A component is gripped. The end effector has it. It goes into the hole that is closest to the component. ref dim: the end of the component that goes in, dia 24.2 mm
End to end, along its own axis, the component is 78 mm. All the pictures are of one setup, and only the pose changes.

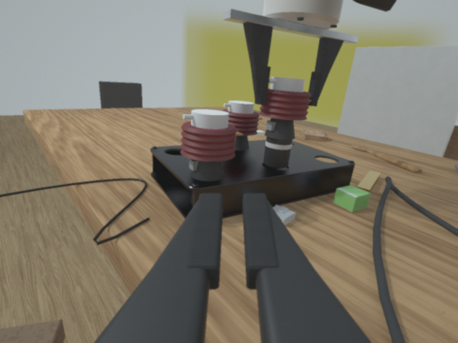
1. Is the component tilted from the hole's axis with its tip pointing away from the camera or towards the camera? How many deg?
0.0 deg
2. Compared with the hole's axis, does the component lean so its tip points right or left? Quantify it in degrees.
0.0 deg

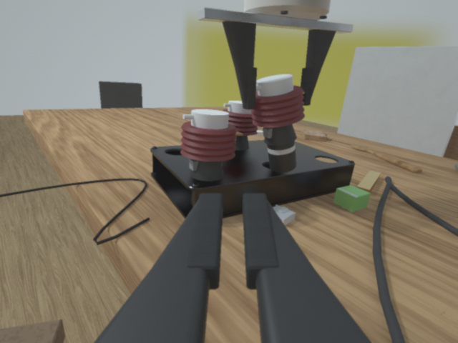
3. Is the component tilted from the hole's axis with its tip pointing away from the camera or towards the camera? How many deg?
away, 10.3 deg
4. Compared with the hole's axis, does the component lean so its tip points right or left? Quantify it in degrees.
right, 13.1 deg
